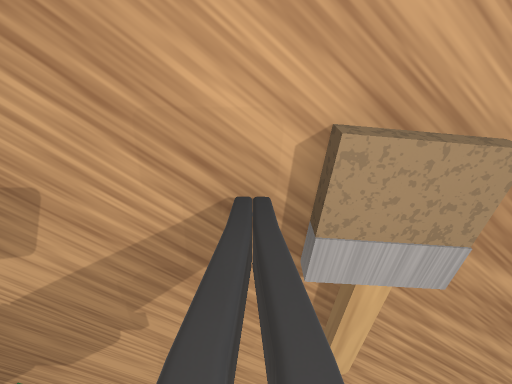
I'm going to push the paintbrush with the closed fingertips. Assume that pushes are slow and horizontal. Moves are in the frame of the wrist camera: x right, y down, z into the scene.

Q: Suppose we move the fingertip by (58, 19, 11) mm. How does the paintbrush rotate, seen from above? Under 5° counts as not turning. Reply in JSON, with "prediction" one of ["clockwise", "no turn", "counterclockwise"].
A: {"prediction": "no turn"}

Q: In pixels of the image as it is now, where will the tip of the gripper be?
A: (373, 254)

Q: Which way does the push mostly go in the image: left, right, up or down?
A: right

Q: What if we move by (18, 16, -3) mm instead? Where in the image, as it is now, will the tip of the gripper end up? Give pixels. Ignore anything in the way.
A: (293, 256)

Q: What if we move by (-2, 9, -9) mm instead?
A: (247, 242)
